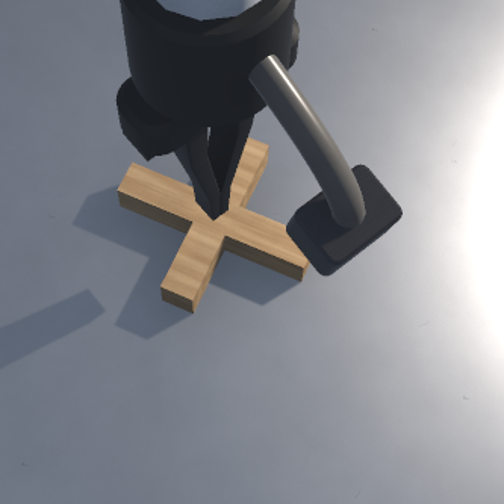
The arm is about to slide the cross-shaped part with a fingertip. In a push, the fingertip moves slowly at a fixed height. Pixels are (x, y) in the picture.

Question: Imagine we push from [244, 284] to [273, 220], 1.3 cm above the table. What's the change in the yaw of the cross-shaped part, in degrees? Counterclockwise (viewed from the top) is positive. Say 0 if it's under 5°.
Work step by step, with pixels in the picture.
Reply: In the picture, it goes mostly up.
The center of mass is at [216, 221].
The push's line passes right of the center of mass.
Pushing up, right of the center of mass, turns it counterclockwise.
Answer: 29
